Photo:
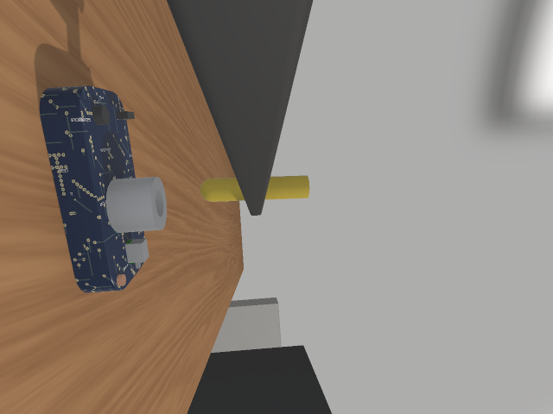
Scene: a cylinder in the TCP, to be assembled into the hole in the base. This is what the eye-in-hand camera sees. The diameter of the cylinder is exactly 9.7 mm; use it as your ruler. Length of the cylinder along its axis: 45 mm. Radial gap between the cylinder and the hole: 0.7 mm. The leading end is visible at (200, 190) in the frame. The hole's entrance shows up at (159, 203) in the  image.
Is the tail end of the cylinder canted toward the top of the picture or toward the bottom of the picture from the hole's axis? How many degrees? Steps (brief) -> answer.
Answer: Leading end at (200, 190)
30 mm back along its center line: (272, 188)
If it were straight, that would be at (272, 185)
The difference has a component of 2.2 px toward the bottom of the picture
At about 2.38 px/mm, that's 2.2 / 2.38 = 0.9 mm
Its tail end leans asin(0.9 / 30) = 2° that way, so its leading end points toward the top of the picture
Answer: 2 degrees down
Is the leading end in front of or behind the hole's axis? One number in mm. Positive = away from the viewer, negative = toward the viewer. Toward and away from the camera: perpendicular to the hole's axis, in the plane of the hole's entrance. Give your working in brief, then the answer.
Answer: Leading end at (200, 190), hole at (159, 203)
Gap along the axis ≈ 16.5 mm
Pushed straight in, it lands at (160, 193)
Its miss has a component of 1.6 px away from the viewer
Scale that way ≈ 0.68 px/mm
Offset = 1.6 / 0.68 = 2.4 mm
Answer: 2.4
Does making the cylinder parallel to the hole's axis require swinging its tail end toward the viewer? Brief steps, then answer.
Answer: If it were straight, the cylinder would be seen about 81° from end-on
It's seen about 84° from end-on
Its tail end leans 84 - 81 = 3° away from the viewer, so its leading end points toward the viewer
Answer: Yes
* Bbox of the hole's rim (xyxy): [155, 189, 163, 216]
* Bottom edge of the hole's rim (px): (160, 216)
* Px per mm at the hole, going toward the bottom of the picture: 2.5
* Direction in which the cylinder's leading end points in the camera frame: [-0.99, 0.04, -0.09]
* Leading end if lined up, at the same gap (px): (200, 200)
